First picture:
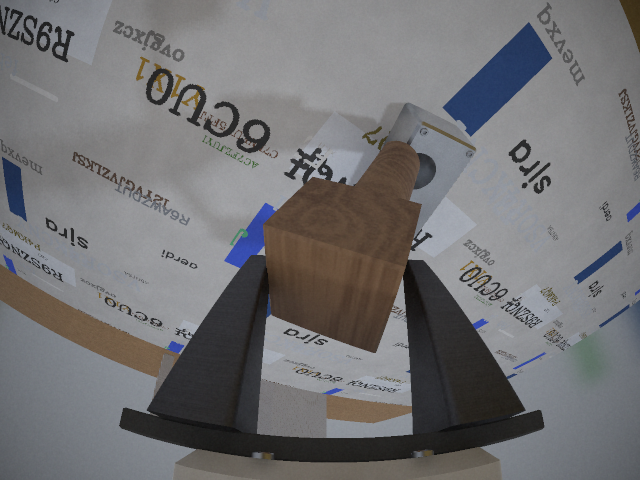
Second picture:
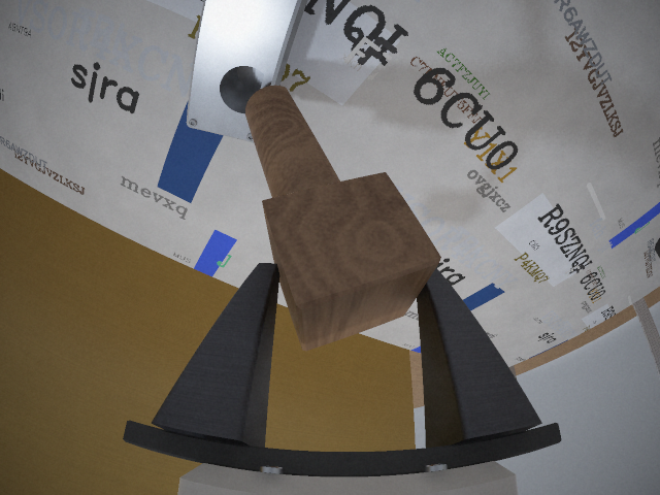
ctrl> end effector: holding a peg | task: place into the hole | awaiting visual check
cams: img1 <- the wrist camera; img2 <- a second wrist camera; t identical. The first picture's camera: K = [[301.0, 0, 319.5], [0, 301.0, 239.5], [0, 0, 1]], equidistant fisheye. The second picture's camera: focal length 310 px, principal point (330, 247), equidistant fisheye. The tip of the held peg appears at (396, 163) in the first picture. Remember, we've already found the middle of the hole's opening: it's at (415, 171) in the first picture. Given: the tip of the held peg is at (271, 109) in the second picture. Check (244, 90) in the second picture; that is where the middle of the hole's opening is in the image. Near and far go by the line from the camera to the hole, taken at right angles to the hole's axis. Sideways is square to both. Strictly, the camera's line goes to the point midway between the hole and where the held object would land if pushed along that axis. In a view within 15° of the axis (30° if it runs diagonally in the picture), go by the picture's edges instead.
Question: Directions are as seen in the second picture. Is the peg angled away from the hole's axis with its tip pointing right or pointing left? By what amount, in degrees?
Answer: 23° left

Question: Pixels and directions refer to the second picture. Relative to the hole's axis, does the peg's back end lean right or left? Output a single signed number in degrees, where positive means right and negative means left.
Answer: +23

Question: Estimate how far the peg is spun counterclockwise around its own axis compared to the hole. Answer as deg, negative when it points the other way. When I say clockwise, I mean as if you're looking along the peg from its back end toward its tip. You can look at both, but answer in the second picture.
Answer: +18

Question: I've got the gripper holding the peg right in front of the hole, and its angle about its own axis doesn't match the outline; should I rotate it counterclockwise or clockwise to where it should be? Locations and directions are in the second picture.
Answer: Rotate it 18° clockwise.

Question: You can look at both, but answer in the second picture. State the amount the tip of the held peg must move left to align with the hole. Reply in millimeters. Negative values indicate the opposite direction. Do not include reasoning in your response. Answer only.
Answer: +18.6
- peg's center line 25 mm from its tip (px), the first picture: (389, 177)
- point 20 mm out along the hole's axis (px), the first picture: (423, 189)
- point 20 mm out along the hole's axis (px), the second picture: (234, 104)
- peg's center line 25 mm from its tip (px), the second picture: (283, 133)
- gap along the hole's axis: 6.4 mm
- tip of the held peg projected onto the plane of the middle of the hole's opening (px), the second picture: (274, 104)
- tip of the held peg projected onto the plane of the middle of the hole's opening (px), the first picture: (394, 158)

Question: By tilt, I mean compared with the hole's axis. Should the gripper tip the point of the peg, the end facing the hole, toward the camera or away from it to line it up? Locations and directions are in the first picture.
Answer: Toward the camera
